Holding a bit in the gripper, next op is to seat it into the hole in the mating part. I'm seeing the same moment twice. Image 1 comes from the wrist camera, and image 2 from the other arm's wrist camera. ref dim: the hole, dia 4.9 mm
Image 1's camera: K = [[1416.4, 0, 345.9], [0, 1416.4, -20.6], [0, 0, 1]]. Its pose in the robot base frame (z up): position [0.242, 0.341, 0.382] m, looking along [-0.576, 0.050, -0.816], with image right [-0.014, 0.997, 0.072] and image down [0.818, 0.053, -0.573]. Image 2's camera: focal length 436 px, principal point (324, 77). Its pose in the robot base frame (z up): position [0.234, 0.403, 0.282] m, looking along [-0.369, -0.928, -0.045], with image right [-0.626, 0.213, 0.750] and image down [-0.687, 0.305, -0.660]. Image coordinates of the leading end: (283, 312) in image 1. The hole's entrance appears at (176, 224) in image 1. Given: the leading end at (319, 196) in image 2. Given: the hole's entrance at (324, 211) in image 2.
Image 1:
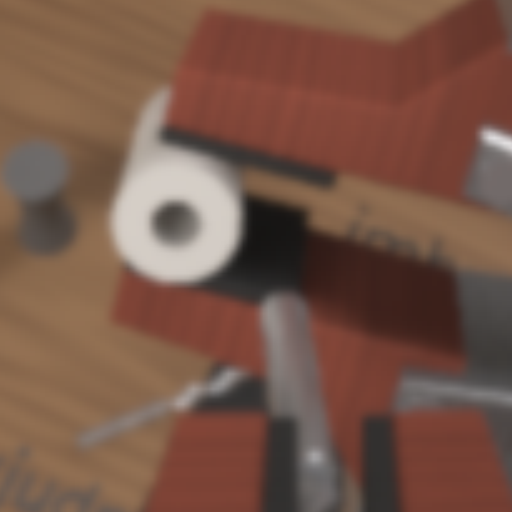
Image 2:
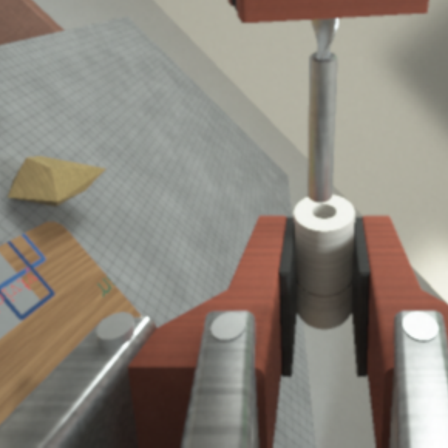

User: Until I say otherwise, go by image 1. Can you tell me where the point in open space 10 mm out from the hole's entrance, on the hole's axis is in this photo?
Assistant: (166, 274)
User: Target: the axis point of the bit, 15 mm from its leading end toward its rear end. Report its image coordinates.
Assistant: (297, 405)
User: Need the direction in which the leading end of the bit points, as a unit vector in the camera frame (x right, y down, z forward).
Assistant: [-0.11, -0.25, 0.96]
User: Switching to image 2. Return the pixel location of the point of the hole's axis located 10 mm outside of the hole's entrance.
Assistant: (324, 165)
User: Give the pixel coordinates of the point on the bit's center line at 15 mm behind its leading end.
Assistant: (322, 115)
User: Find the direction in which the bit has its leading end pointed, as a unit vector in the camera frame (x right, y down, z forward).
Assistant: [-0.03, 0.93, 0.38]
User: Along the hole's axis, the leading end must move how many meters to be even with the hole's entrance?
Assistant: 0.0103 m
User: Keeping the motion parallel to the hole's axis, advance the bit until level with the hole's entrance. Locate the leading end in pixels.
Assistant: (320, 248)
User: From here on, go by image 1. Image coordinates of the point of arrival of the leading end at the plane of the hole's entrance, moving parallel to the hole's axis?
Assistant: (284, 258)
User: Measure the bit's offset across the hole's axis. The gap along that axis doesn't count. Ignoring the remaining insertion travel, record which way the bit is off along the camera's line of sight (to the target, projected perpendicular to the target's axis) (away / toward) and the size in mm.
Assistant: Away, 2.5 mm
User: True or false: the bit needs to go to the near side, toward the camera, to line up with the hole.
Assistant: True
